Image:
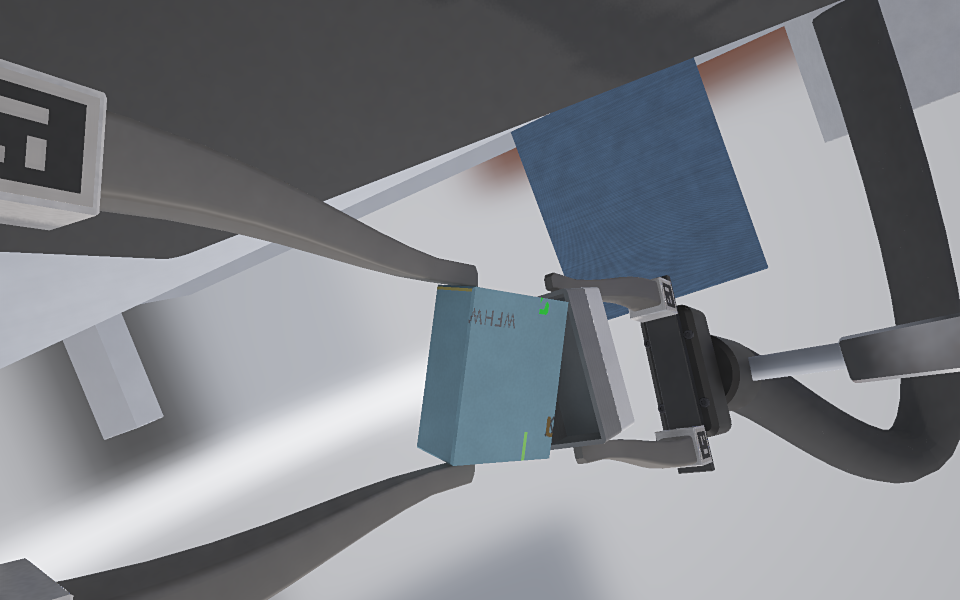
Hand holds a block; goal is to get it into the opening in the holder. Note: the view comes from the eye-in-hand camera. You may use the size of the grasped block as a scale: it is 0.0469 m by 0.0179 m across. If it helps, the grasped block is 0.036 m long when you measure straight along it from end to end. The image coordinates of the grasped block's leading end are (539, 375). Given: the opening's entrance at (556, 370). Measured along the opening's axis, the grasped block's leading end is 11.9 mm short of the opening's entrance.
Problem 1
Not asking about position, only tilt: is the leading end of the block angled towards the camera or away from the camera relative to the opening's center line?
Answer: towards

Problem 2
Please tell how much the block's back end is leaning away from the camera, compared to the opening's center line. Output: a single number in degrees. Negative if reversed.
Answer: 13.5

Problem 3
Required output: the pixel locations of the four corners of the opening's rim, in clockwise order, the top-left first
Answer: (516, 307), (563, 293), (601, 438), (550, 445)

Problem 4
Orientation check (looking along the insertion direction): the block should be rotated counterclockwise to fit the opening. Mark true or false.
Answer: True

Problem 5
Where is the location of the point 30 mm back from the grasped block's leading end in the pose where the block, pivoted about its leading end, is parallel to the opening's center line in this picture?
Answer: (485, 392)

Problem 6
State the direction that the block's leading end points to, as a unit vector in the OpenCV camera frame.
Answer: [0.79, 0.12, 0.60]

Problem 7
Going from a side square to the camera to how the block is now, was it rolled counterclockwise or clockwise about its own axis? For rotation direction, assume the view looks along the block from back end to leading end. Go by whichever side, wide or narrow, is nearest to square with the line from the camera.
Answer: clockwise

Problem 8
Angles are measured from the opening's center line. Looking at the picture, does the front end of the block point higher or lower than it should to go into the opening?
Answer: lower

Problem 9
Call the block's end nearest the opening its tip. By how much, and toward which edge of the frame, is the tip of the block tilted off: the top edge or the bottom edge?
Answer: 14.2° toward the bottom edge

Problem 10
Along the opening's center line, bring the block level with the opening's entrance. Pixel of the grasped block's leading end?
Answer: (556, 369)

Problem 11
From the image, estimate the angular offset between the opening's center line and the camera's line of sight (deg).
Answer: 28.4°

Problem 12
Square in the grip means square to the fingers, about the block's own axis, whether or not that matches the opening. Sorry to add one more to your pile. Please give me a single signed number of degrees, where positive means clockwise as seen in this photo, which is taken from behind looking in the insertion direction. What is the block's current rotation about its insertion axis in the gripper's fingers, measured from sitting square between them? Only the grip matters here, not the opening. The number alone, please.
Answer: 5.8

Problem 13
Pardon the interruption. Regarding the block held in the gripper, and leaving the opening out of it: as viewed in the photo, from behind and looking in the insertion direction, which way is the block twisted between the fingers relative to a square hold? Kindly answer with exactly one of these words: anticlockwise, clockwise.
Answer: clockwise
